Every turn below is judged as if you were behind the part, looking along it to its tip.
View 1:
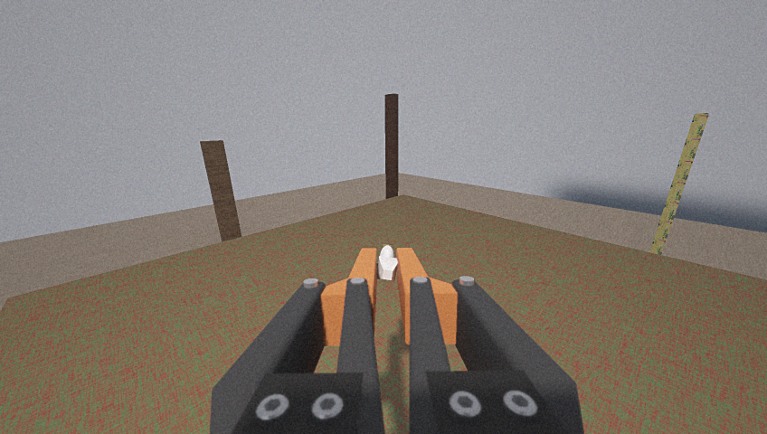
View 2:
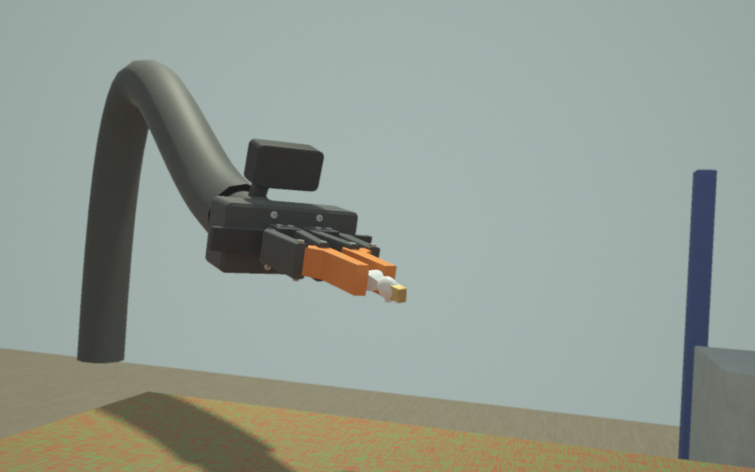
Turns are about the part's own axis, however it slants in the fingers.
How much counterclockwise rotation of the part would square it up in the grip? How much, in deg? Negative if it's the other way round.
9.1
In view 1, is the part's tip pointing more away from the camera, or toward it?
Away
